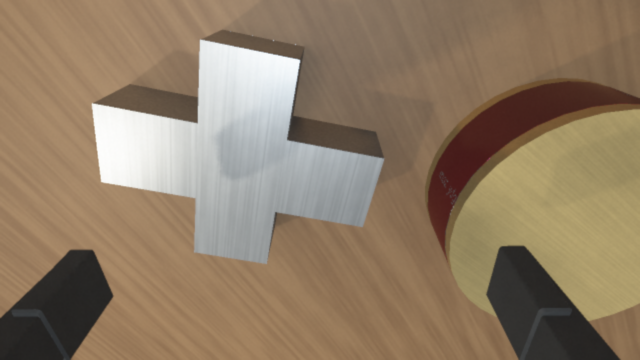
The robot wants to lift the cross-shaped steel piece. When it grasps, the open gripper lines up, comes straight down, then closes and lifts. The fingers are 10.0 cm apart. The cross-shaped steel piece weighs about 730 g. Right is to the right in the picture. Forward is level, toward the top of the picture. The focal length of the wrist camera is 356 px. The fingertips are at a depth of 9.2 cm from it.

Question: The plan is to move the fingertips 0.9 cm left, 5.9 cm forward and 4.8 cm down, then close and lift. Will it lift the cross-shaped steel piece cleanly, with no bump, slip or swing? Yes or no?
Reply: No

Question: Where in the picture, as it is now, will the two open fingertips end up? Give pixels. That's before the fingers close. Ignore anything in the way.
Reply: (106, 12) and (442, 1)
